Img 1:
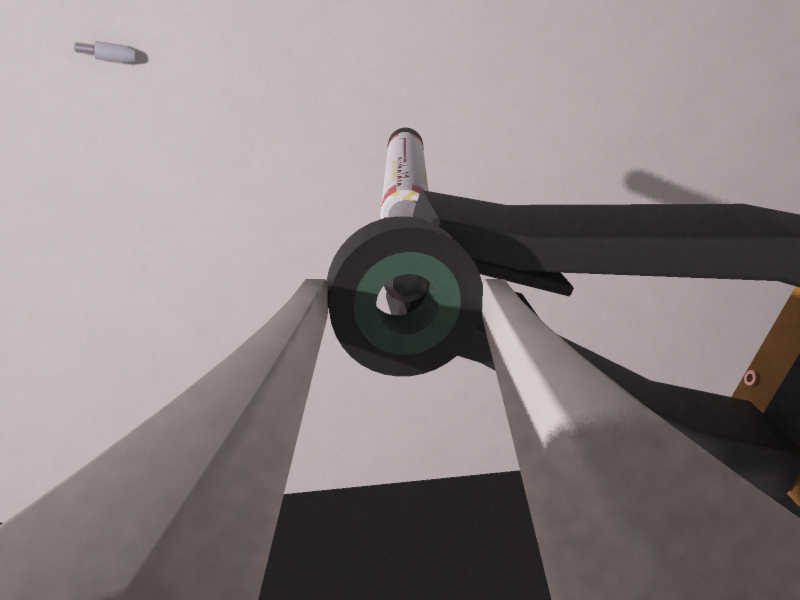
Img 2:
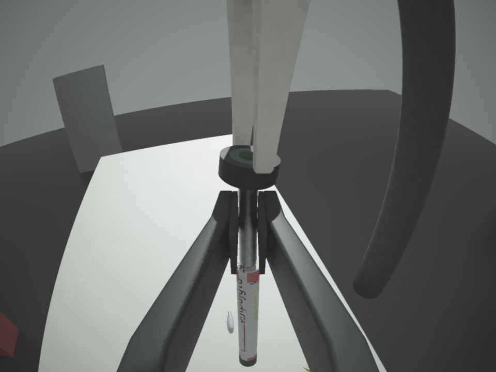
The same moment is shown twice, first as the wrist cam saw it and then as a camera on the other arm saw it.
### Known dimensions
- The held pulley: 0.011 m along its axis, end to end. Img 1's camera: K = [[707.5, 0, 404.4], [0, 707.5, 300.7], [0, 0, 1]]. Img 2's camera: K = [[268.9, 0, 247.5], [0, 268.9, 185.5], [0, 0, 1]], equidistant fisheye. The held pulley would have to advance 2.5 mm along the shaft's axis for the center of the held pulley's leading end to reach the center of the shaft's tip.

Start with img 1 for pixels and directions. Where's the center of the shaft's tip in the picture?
(406, 283)
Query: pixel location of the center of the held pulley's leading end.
(398, 287)
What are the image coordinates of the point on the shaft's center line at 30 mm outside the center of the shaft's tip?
(407, 353)
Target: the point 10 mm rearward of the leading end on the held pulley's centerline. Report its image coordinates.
(407, 303)
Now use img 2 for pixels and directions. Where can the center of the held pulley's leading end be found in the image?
(247, 176)
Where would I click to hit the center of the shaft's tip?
(248, 182)
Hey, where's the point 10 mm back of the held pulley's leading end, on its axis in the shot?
(250, 157)
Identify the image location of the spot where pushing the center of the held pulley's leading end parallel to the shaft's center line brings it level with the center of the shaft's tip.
(247, 181)
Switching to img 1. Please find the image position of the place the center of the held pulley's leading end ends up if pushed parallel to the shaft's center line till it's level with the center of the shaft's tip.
(398, 282)
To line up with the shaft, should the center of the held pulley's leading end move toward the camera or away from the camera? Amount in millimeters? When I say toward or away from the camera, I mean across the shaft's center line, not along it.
0 mm
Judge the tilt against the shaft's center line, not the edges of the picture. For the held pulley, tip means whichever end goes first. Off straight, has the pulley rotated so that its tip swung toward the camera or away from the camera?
Away from the camera
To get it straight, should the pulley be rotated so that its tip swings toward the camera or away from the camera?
Toward the camera
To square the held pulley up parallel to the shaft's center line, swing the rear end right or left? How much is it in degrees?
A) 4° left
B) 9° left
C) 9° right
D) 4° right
B
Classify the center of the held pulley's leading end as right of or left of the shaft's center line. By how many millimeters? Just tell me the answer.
Left, 2 mm
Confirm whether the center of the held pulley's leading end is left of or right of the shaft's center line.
Left
